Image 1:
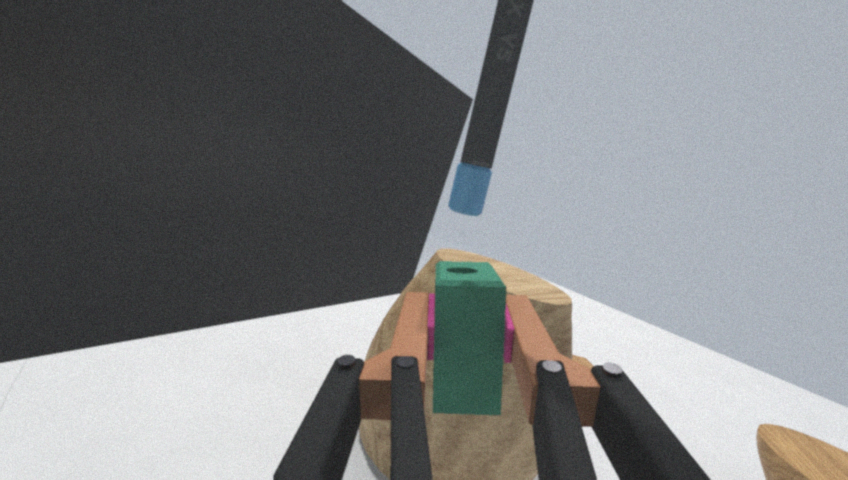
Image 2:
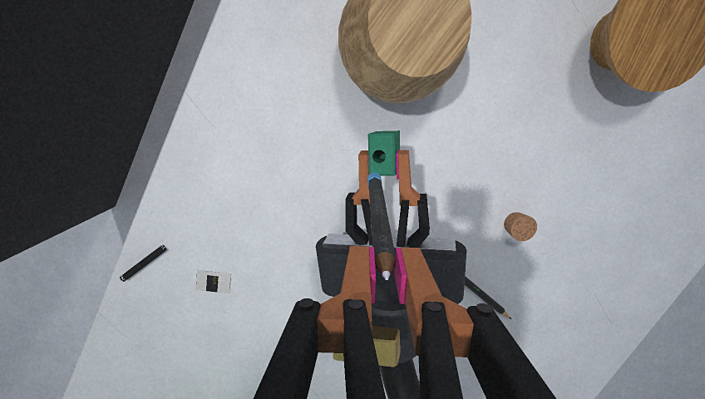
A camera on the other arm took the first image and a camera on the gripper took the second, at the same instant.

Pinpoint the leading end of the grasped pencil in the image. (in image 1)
(464, 212)
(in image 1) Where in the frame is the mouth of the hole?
(461, 270)
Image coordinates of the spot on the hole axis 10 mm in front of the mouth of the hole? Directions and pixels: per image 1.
(462, 242)
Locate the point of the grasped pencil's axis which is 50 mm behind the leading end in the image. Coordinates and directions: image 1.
(505, 42)
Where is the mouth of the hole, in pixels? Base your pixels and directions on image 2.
(379, 156)
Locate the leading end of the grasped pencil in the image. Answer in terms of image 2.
(374, 178)
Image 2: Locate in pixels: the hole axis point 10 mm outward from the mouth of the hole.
(377, 158)
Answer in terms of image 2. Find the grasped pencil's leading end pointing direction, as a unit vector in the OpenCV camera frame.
[0.03, -0.32, 0.95]
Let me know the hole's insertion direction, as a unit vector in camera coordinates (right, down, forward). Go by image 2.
[0.23, -0.24, 0.94]
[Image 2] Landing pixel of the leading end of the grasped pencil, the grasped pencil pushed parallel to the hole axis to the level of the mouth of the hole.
(378, 174)
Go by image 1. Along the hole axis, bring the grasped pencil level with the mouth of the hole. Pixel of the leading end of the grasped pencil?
(462, 279)
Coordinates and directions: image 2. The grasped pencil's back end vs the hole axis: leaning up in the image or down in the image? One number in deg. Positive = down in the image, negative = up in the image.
5
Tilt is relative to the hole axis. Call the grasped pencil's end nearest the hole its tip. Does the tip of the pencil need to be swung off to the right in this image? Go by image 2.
Yes.
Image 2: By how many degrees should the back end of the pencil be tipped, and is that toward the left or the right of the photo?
12°, toward the left.
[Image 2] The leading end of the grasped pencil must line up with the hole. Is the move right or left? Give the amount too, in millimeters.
Right, 0.2 mm
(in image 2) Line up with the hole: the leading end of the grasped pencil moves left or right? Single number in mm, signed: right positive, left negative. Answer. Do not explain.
0.2
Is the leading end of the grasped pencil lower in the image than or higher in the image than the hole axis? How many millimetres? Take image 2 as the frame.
Lower, 15.1 mm
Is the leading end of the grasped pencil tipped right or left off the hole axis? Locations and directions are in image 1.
Left
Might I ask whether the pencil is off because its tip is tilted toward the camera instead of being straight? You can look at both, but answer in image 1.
No
